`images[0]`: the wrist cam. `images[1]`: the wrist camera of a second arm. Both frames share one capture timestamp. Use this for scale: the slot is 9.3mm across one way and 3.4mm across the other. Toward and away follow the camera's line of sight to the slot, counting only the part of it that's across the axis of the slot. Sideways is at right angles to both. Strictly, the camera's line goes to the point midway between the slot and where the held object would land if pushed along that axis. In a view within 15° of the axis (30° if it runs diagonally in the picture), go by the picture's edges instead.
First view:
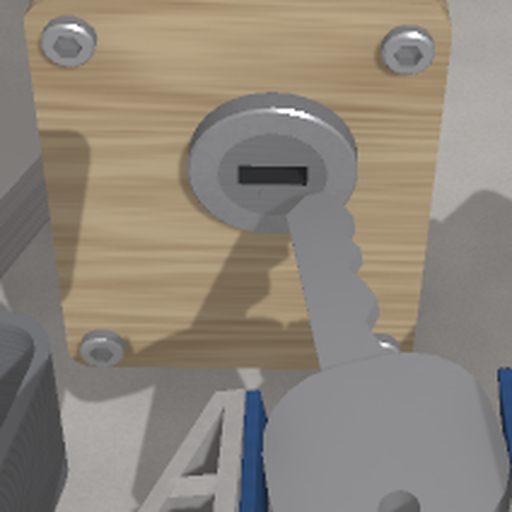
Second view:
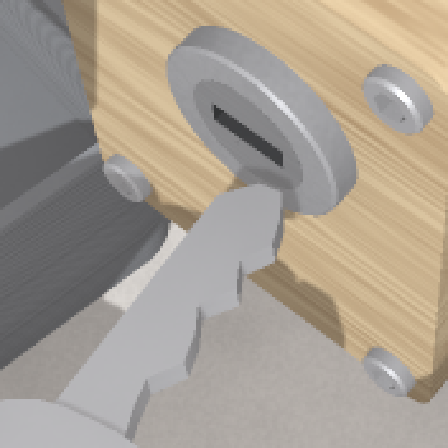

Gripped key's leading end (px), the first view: (316, 201)
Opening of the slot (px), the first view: (272, 175)
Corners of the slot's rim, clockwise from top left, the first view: (237, 165), (307, 166), (307, 185), (237, 184)
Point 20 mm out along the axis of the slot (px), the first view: (267, 293)
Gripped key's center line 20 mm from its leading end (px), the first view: (344, 307)
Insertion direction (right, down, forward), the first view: [-0.02, -0.56, 0.83]
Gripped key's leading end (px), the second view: (271, 196)
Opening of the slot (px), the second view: (247, 135)
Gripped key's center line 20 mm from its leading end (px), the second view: (159, 345)
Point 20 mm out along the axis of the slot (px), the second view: (110, 274)
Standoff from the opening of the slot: 3.2 mm
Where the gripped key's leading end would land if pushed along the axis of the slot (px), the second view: (292, 174)
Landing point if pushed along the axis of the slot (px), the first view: (316, 184)
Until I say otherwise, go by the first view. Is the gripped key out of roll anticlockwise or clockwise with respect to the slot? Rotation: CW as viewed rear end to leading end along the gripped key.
Anticlockwise
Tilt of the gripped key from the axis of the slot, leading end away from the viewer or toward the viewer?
Away
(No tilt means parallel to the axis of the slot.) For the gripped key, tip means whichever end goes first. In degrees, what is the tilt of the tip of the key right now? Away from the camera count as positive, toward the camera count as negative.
+7°
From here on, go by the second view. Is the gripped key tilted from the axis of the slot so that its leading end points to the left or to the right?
Left
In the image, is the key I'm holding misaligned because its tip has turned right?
No
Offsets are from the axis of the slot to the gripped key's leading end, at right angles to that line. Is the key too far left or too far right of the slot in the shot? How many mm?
Right, 5.9 mm
